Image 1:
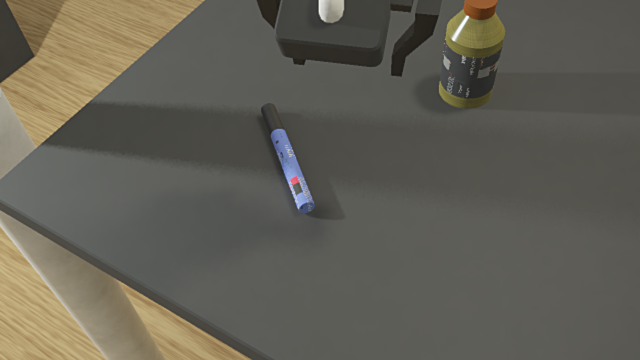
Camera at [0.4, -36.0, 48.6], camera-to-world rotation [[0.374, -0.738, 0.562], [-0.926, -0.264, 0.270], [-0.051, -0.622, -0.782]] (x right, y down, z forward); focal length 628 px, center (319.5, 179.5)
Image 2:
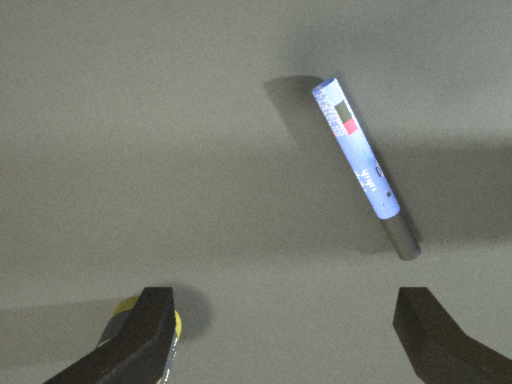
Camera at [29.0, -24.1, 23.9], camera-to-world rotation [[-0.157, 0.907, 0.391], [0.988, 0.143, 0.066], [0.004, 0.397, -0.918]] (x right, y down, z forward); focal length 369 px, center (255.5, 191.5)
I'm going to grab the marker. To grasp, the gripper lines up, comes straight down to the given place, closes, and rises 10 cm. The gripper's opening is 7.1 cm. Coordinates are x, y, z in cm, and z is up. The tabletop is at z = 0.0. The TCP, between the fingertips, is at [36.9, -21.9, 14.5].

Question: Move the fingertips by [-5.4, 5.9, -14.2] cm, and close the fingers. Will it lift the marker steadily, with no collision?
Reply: No.

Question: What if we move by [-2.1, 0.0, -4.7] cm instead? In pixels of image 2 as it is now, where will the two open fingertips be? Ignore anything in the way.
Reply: [200, 189] and [371, 189]
